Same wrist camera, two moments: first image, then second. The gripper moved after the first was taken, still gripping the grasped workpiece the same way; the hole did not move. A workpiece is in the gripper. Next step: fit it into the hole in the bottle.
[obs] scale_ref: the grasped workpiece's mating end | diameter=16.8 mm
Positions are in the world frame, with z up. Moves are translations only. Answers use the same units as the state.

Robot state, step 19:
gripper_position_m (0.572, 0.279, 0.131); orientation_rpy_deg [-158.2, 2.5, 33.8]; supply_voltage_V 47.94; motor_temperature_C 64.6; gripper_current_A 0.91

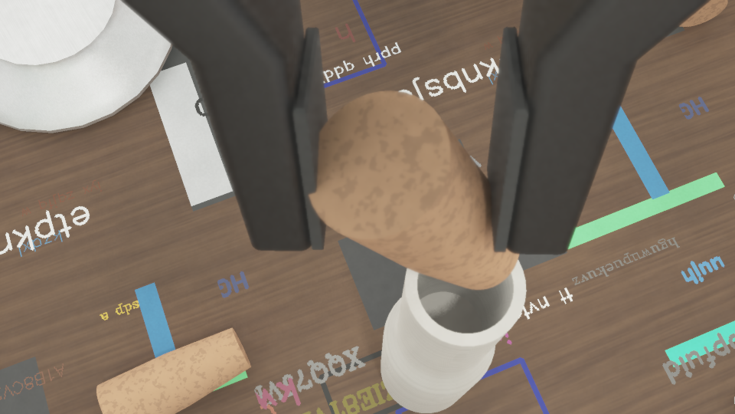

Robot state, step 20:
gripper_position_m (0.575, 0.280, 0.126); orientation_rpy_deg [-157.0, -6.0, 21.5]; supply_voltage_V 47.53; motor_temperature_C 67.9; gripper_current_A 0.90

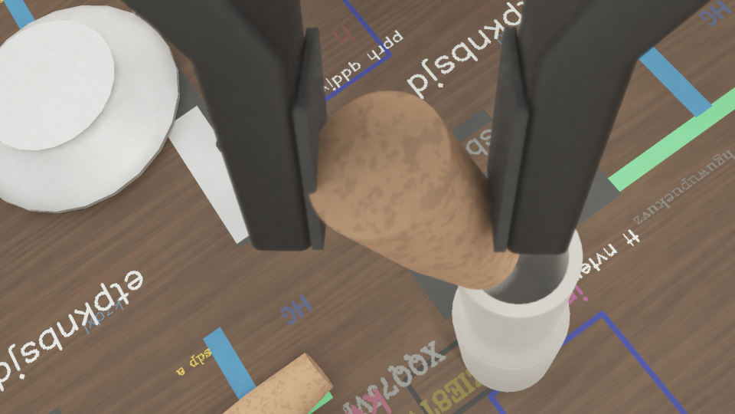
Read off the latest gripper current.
0.90 A
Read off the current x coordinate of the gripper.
0.575
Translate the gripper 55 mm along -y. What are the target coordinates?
(0.575, 0.225, 0.126)
